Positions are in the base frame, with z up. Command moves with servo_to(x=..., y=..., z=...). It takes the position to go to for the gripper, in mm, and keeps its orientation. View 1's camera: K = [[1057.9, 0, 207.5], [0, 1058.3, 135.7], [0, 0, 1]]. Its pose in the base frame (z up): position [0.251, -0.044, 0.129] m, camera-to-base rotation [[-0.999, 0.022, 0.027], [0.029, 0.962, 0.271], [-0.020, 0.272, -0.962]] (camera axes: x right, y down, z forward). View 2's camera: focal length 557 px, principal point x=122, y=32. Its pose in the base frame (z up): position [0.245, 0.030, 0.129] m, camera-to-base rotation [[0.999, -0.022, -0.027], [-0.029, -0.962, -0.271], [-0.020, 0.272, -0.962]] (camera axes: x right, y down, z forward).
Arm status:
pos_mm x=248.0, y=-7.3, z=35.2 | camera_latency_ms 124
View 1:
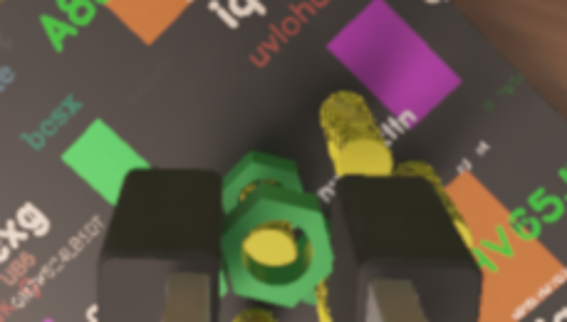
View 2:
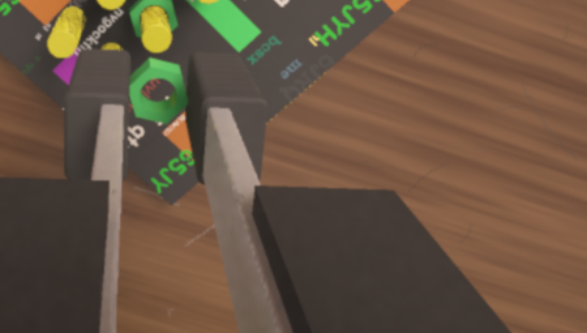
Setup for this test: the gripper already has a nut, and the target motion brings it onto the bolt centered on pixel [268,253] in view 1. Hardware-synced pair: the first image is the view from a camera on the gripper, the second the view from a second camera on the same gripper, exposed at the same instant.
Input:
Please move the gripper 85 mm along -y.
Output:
servo_to(x=248.0, y=-92.3, z=35.2)

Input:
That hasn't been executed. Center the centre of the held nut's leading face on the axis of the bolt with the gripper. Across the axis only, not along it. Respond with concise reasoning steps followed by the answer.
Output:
Now at x=248.0, y=-7.3, z=35.2
Move by x=0.4, y=6.0, z=0.0
x: 248.0 + 0.4 = 248.4
y: -7.3 + 6.0 = -1.3
z: 35.2 + 0.0 = 35.2
Answer: servo_to(x=248.4, y=-1.3, z=35.2)
